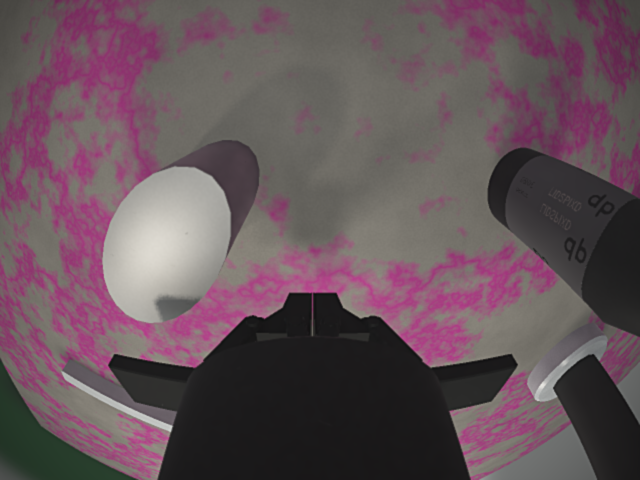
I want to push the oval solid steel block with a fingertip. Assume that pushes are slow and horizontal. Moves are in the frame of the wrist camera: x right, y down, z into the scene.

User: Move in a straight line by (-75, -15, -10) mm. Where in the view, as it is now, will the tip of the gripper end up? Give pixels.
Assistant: (139, 264)

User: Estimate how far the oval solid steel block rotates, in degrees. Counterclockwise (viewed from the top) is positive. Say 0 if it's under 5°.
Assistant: -33

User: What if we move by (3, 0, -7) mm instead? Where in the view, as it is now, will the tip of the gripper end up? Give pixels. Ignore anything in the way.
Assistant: (321, 305)

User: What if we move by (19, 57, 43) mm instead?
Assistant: (346, 375)

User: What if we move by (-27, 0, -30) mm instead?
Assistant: (227, 319)

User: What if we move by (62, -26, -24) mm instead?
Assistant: (482, 237)
